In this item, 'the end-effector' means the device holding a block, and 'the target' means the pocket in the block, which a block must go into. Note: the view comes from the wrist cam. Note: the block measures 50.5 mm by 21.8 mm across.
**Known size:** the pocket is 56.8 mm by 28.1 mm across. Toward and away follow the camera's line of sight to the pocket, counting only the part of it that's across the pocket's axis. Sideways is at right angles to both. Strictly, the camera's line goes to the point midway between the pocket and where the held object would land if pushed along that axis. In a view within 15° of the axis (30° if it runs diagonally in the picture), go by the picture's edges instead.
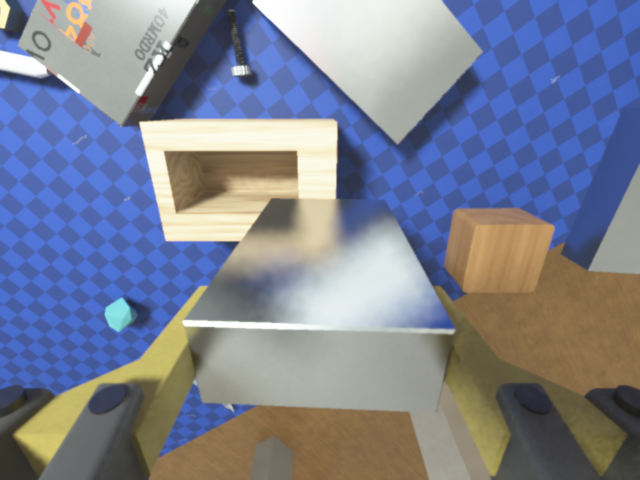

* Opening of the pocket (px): (234, 183)
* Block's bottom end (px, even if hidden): (327, 221)
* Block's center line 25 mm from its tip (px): (325, 243)
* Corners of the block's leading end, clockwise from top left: (272, 199), (383, 200), (379, 243), (275, 241)
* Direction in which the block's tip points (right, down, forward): [0.05, -0.40, 0.92]
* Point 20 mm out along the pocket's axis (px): (220, 195)
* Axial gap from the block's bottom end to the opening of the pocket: 1 mm
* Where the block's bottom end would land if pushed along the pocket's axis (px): (327, 220)
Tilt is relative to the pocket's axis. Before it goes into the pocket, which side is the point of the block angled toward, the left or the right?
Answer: It's angled toward the right.
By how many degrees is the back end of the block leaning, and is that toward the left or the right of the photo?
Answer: 3°, toward the left.
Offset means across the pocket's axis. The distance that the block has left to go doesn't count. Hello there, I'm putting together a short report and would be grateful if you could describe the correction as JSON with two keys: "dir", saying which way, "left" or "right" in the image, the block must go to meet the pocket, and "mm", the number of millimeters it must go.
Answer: {"dir": "left", "mm": 45}
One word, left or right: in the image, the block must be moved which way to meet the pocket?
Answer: left
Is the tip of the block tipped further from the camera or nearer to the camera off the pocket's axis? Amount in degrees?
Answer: 1° nearer
